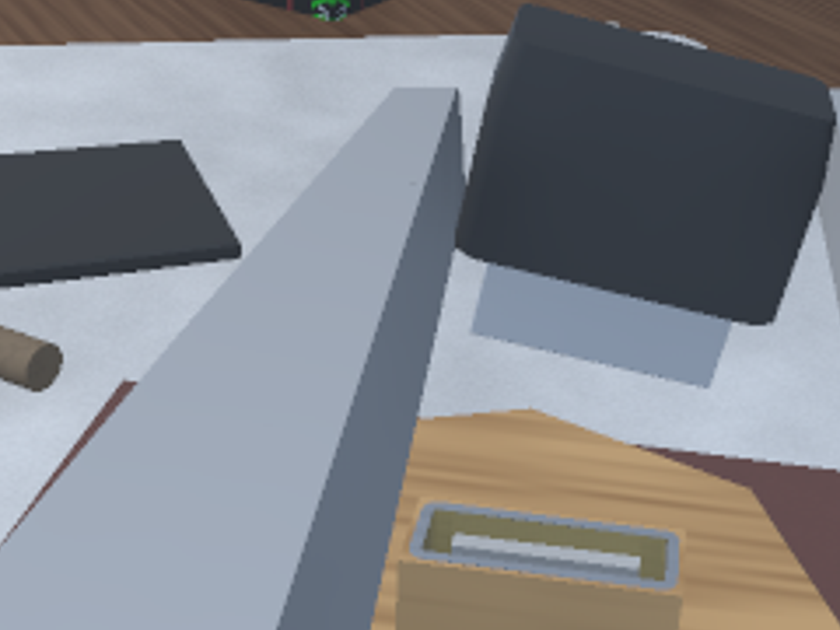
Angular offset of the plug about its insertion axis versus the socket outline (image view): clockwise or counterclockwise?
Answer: counterclockwise

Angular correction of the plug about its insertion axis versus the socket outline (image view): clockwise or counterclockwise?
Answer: clockwise

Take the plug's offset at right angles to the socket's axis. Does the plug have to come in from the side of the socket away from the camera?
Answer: Yes

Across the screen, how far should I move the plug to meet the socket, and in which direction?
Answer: 2 mm to the left

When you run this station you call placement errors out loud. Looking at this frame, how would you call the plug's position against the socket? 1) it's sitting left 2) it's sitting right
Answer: 2

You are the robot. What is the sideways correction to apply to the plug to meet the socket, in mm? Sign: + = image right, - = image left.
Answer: -2 mm

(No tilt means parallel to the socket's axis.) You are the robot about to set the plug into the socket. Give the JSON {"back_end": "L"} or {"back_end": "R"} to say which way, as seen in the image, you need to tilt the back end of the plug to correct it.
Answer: {"back_end": "L"}

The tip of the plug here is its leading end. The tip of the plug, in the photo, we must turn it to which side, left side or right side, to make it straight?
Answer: right

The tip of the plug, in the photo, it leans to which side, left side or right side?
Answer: left
